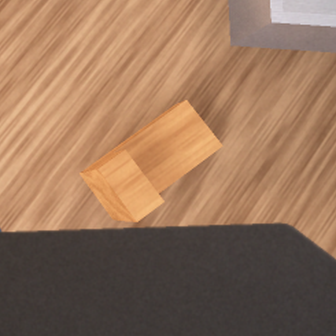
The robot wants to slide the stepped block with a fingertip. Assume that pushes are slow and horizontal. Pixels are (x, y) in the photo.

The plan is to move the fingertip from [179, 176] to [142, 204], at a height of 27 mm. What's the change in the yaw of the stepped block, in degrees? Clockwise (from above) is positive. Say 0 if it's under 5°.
18
